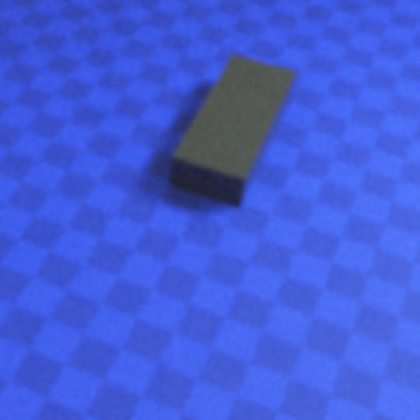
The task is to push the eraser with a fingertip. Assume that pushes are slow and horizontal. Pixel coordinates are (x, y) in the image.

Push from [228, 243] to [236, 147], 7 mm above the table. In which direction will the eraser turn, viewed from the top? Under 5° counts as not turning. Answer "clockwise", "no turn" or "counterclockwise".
no turn

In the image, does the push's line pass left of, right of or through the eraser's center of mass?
Through it

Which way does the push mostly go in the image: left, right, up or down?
up
